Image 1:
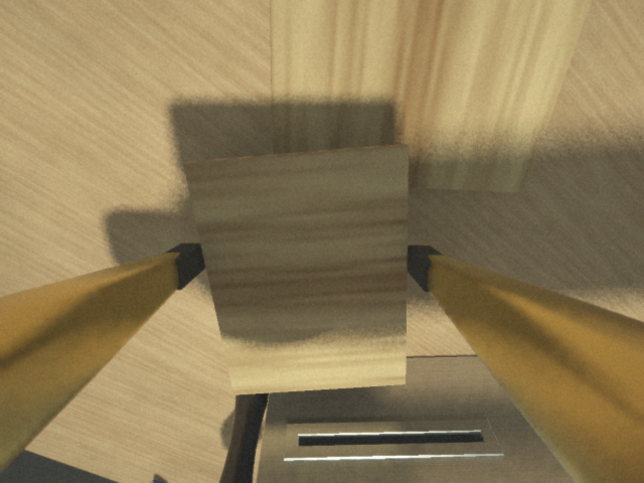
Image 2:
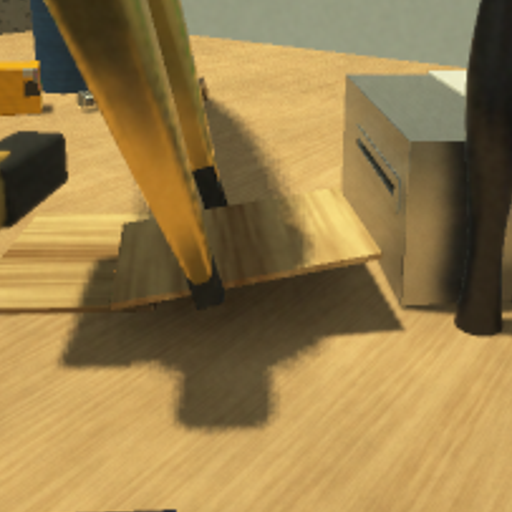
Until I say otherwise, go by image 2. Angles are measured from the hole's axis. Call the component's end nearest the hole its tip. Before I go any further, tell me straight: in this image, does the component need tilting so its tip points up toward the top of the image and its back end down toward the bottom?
No
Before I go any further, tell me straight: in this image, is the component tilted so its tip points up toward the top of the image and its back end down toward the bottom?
Yes
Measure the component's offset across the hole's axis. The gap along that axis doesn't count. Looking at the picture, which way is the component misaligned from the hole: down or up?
Down
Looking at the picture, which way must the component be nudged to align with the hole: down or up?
Up
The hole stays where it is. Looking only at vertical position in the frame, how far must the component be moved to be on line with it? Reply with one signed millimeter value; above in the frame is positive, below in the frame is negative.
+22.3 mm
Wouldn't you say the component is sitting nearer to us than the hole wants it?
Yes
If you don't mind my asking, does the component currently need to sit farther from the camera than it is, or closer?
farther
